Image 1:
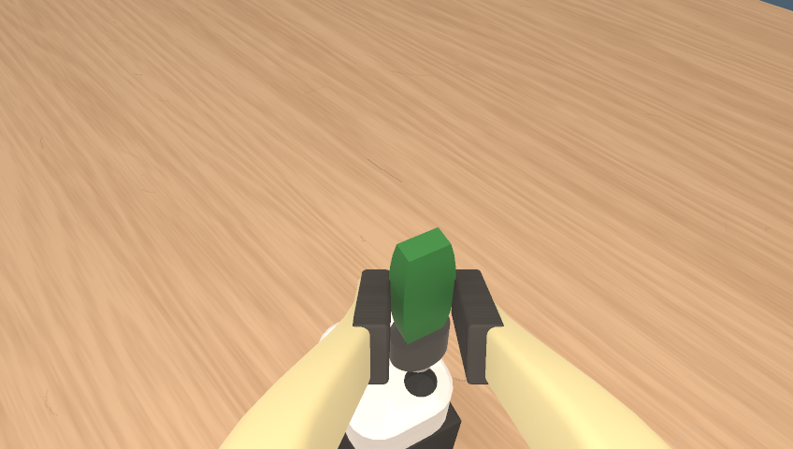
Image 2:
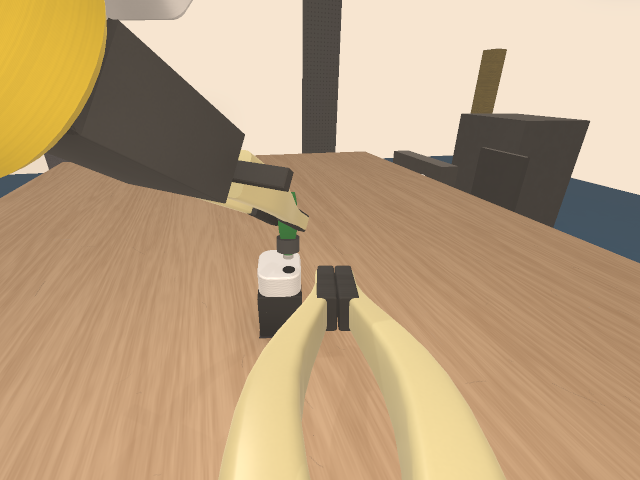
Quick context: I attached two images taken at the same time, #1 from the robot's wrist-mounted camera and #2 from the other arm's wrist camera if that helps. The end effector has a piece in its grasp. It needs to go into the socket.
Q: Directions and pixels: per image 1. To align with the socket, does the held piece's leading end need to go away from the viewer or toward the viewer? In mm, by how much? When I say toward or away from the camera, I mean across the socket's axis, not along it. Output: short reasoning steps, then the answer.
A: Image 1: tip at [418, 359], socket at [420, 381]
Image 2: tip at [288, 257], socket at [288, 269]
Let g be the gap along the axis, d the offset away from image 1's camera, and s the offset to the right in image 1
s ≈ -1.6 mm
In image 1 it looks 6.1 mm out along the axis: 0.4 g + 0.92 d + 0.01 s = 6.1
In image 2 it looks 10.5 mm out along the axis: 0.8 g + 0.48 d - 0.35 s = 10.5
Solving: g = 11.4 mm, d = 1.7 mm
Final answer: Toward, 1.7 mm

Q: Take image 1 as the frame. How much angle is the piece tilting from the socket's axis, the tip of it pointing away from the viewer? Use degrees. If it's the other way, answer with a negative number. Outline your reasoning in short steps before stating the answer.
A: If it were straight, the piece would be seen about 25° from end-on
It's seen about 29° from end-on
Its rear end leans 29 - 25 = 4° away from the viewer, so its tip points toward the viewer
Final answer: -4

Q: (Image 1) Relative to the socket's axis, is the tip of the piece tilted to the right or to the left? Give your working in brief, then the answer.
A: Tip at [418, 359]
50 mm back along its center line: [423, 259]
If it were straight, that would be at [429, 269]
The difference has a component of 7.3 px to the left
At about 4.12 px/mm, that's 7.3 / 4.12 = 1.8 mm
Its rear end leans asin(1.8 / 50) = 2° that way, so its tip points to the right
Final answer: Right

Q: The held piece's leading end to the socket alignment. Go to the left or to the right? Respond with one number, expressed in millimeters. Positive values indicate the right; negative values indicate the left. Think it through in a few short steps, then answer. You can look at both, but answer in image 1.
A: Tip at [418, 359], socket at [420, 381]
Gap along the axis ≈ 11.2 mm
Pushed straight in, it lands at [416, 374]
Its miss has a component of 5.1 px to the left
Scale that way ≈ 3.11 px/mm
Offset = 5.1 / 3.11 = 1.6 mm
Final answer: 1.6
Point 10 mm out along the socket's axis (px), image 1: [422, 367]
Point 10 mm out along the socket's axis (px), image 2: [288, 259]
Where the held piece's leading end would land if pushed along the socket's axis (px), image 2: [288, 267]

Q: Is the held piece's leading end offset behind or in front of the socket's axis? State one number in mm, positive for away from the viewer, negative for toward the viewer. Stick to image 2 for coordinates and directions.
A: 2.5

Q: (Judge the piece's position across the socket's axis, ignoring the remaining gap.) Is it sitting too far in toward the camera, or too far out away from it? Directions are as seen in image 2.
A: Too far out away from it
